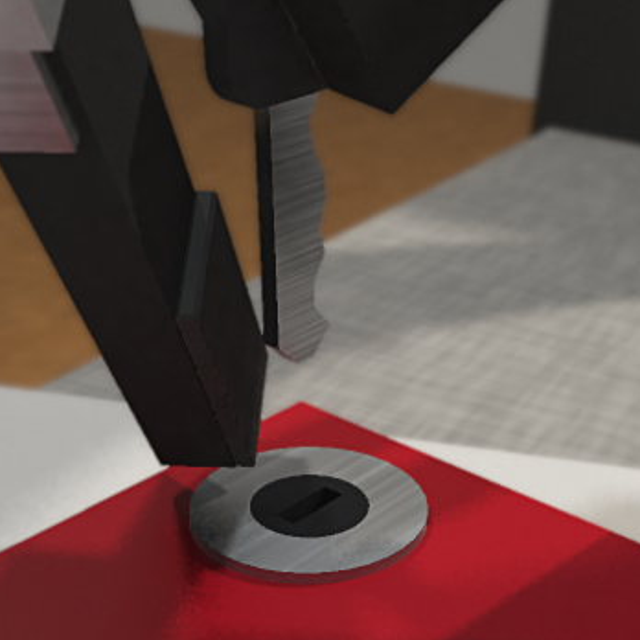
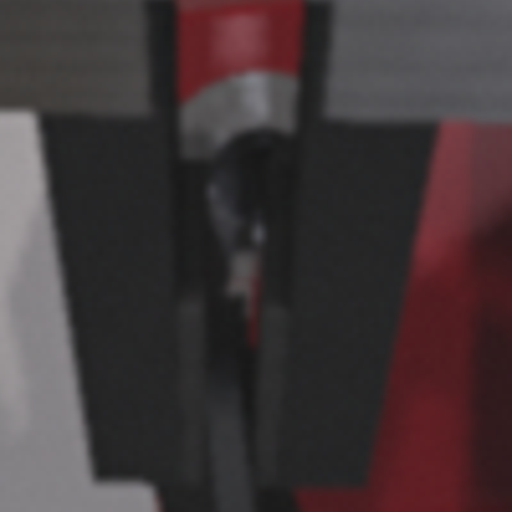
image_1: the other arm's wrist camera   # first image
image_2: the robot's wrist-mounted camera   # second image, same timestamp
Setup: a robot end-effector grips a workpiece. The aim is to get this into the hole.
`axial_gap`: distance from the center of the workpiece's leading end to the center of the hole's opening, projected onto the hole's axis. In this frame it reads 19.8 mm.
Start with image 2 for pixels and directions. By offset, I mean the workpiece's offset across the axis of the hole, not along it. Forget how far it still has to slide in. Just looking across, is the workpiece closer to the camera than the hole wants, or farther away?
farther away

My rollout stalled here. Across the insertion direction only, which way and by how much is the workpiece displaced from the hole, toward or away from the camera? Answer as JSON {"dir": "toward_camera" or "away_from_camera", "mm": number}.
{"dir": "away_from_camera", "mm": 1.1}

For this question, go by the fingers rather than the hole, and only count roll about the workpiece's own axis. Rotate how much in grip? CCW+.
-6.6°

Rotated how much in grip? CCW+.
+6.6°

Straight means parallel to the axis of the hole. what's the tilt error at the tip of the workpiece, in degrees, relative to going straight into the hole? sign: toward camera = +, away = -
+2.2°

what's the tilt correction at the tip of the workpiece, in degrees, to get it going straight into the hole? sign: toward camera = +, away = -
-2.2°

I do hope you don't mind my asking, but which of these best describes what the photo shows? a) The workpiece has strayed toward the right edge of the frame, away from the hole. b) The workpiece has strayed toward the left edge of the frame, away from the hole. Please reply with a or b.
b

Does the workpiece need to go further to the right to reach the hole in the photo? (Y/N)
Y
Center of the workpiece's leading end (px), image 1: (298, 356)
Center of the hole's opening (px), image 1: (309, 505)
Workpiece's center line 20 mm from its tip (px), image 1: (293, 188)
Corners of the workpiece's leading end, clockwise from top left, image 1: (282, 357), (298, 349), (313, 356), (298, 363)
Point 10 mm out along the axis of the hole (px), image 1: (310, 432)
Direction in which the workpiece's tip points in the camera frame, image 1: [-0.05, 0.86, 0.50]
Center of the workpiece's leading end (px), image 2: (249, 241)
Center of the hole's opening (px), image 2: (262, 177)
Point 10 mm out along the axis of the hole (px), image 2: (259, 204)
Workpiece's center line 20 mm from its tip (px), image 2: (242, 316)
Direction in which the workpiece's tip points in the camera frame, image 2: [0.06, -0.53, 0.85]
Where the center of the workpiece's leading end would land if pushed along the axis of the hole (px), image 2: (256, 184)
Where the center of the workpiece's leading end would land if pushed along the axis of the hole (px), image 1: (298, 505)
